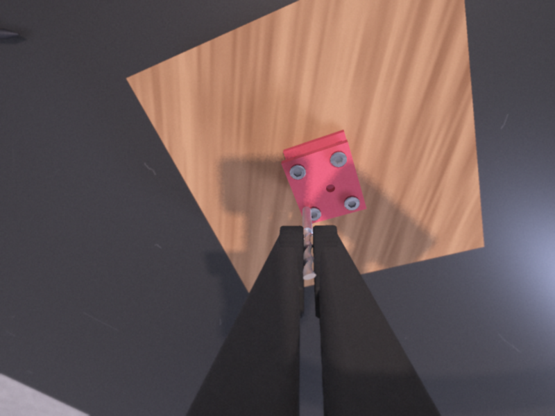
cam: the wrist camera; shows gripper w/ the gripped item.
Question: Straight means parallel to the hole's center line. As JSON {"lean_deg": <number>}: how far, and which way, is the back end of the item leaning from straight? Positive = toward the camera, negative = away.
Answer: {"lean_deg": 12}

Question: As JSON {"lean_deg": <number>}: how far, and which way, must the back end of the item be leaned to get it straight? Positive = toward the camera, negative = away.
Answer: {"lean_deg": -12}

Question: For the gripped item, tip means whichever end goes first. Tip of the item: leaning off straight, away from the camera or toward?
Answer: Away

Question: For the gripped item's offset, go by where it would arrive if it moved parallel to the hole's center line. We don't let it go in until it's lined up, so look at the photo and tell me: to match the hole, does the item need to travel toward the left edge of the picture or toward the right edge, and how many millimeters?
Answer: Toward the right edge, 11 mm

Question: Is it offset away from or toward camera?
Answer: Away
